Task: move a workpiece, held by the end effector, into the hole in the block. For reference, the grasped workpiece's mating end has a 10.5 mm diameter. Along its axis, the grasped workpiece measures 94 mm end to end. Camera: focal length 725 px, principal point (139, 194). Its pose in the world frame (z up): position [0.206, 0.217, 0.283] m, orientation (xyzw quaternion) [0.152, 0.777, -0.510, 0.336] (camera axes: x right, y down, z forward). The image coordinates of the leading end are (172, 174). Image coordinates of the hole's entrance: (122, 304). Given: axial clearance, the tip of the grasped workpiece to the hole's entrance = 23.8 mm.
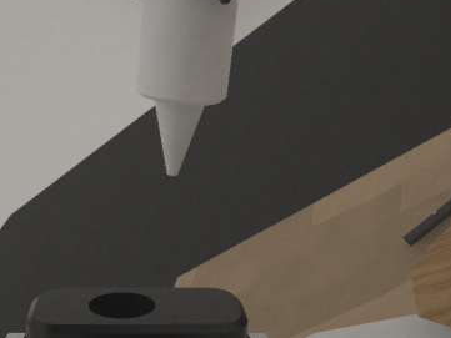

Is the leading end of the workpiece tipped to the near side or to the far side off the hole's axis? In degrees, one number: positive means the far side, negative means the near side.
+5
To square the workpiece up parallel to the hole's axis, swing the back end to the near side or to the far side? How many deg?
far side, 5°
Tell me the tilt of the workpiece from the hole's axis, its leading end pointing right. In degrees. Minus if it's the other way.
-4
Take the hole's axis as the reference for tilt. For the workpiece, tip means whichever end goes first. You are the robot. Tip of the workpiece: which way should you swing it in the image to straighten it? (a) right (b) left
a
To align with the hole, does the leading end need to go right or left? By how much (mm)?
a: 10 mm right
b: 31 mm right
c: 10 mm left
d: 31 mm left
c
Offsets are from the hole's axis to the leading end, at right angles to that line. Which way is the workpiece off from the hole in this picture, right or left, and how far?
Right, 10 mm
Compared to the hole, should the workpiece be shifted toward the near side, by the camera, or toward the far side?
Toward the near side, 12 mm.
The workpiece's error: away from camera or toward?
Away from the camera.
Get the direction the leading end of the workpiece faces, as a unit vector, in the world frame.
[0.72, 0.13, -0.68]
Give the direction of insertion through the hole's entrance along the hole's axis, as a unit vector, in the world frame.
[0.65, 0.20, -0.73]
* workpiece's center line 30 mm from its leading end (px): (187, 24)
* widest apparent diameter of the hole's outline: 67 px
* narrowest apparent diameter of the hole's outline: 26 px
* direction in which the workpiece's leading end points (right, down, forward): [-0.08, 0.94, 0.33]
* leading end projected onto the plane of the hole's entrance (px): (170, 283)
